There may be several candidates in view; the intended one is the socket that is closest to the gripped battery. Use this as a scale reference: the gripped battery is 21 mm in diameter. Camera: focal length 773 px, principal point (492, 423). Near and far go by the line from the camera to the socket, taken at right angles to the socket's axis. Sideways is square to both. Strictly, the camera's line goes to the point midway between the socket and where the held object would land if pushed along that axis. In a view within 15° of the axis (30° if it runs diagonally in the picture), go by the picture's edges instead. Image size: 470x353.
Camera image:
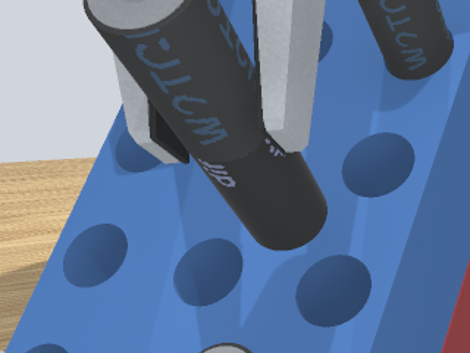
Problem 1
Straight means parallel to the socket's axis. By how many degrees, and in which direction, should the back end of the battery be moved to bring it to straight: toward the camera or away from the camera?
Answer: 5°, away from the camera

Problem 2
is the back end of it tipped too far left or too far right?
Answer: right

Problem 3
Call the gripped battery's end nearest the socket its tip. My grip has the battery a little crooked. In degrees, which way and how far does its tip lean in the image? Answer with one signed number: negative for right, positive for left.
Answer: 4°

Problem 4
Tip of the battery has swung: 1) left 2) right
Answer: 1

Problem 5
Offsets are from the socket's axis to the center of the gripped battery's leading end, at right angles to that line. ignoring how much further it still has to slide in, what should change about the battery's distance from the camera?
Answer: make it closer

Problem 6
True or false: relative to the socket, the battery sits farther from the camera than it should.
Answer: True

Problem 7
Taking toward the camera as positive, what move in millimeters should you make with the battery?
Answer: 11 mm
